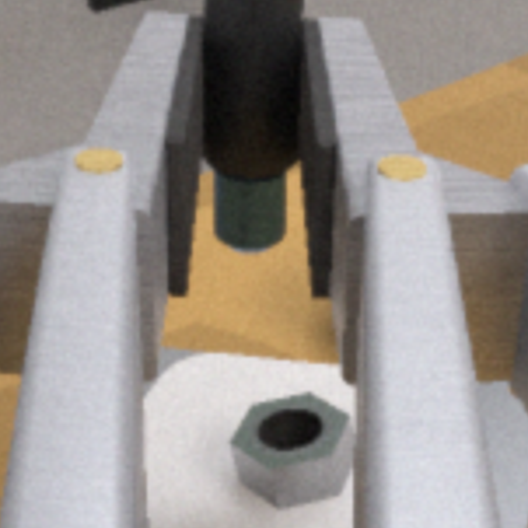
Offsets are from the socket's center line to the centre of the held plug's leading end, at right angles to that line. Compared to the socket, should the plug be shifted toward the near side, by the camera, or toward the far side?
Toward the far side, 3.8 mm.

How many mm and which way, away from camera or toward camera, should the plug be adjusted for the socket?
3.8 mm away from the camera.

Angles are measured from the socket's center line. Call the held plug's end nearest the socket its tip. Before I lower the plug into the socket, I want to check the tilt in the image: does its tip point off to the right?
No
